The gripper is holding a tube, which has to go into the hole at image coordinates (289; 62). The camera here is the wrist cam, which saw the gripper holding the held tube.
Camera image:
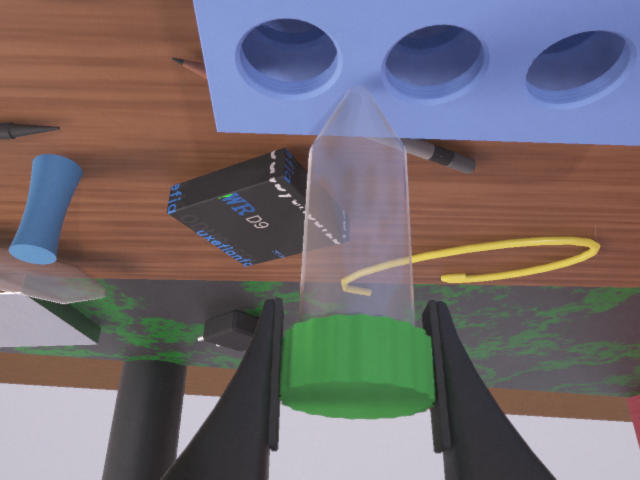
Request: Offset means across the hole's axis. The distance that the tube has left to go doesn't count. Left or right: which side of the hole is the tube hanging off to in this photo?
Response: right
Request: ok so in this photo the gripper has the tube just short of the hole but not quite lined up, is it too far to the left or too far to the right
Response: too far to the right
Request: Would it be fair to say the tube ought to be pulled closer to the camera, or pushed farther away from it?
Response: pulled
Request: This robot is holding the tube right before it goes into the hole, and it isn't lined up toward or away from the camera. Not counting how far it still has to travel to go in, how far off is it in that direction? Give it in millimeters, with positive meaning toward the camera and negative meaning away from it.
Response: -8.4 mm
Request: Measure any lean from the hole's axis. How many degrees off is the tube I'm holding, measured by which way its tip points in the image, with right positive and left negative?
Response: 2.0°
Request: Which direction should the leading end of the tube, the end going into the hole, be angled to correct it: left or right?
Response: left
